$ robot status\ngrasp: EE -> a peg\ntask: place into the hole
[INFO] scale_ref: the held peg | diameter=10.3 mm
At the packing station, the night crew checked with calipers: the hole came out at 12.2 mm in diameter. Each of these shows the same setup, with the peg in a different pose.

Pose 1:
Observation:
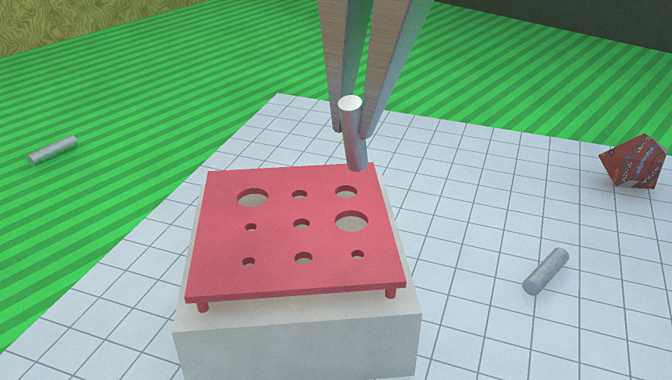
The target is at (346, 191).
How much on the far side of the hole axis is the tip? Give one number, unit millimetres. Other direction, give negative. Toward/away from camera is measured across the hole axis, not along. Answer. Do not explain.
-17.8

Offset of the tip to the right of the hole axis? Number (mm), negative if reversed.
5.7

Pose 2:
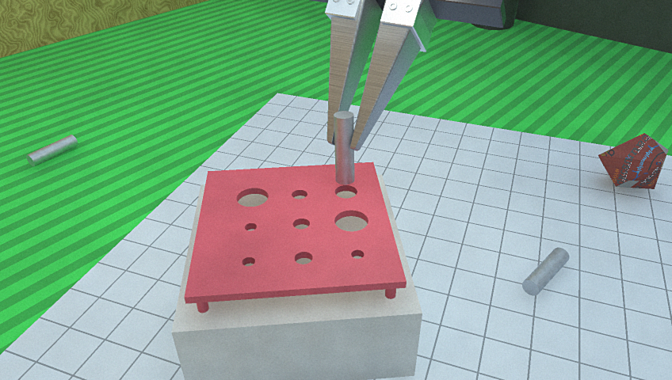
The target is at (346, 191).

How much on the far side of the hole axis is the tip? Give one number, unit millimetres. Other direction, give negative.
5.8

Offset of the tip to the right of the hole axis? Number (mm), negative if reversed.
-0.5

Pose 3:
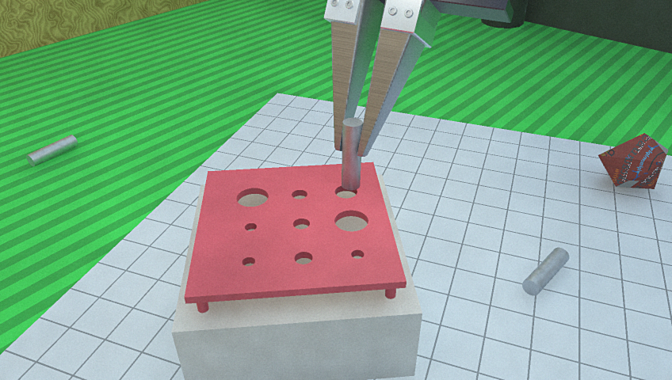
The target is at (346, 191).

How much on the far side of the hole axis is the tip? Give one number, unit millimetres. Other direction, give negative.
5.7

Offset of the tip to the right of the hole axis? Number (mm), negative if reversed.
2.5

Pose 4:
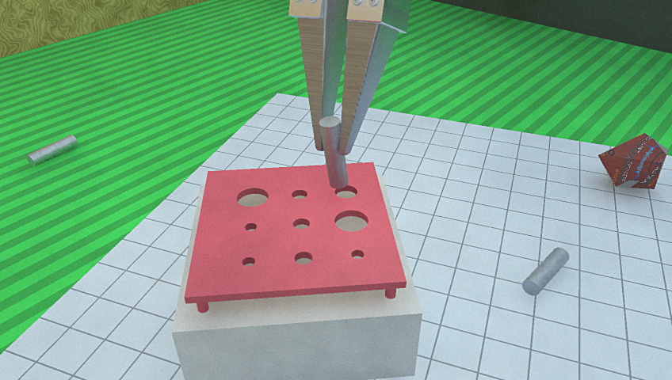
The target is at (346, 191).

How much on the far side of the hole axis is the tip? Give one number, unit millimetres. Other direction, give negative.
-1.0

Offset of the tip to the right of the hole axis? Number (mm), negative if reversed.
-3.8

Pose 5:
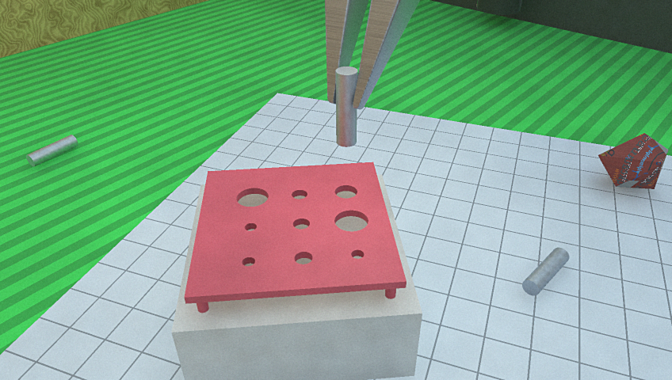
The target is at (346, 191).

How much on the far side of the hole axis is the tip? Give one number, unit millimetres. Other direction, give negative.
0.0

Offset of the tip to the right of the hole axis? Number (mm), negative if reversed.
0.0

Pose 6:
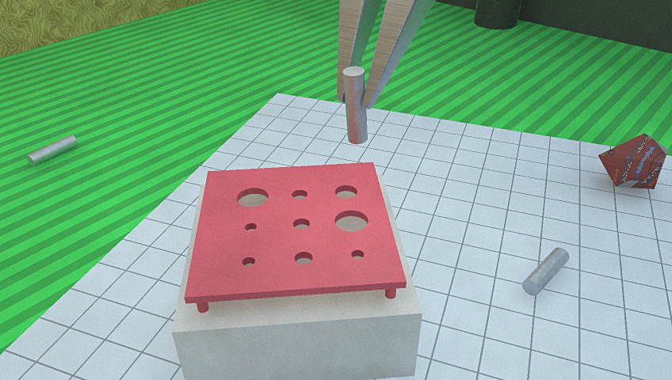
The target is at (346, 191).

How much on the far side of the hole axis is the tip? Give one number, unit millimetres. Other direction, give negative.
6.1

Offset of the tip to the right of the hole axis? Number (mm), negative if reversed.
5.9

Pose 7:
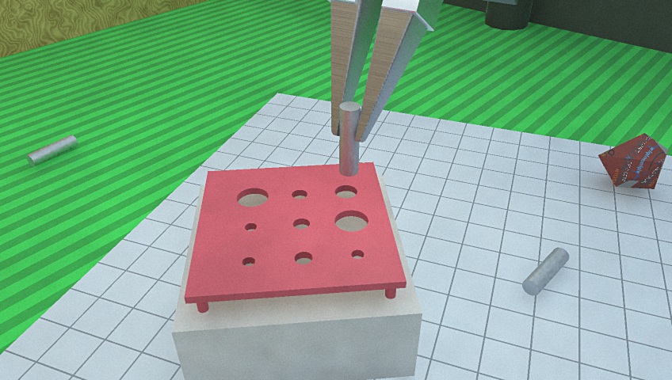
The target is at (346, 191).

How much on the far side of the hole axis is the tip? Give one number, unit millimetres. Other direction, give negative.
2.5

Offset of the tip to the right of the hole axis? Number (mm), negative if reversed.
1.4

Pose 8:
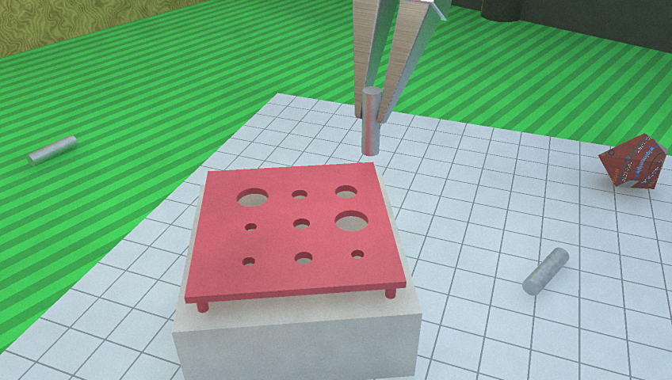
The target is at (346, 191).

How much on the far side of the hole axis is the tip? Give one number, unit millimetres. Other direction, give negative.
29.5

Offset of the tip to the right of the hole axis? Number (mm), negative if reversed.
13.0
